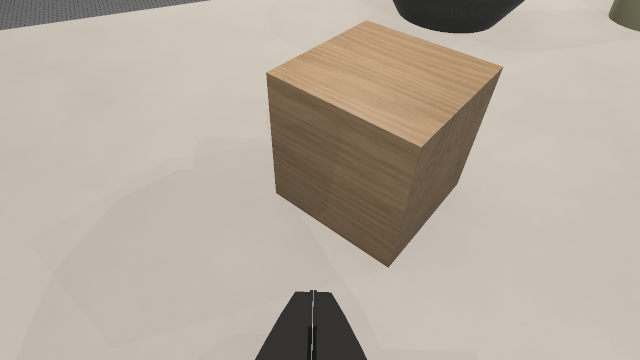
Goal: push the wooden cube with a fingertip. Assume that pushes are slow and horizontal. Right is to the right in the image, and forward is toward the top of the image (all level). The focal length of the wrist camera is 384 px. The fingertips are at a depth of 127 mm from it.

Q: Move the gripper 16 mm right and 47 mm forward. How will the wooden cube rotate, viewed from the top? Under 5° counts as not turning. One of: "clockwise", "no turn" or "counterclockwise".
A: no turn

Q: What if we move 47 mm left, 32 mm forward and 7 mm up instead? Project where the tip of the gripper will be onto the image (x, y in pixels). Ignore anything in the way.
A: [188, 222]

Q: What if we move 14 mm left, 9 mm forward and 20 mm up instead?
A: [269, 255]

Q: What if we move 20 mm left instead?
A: [251, 312]
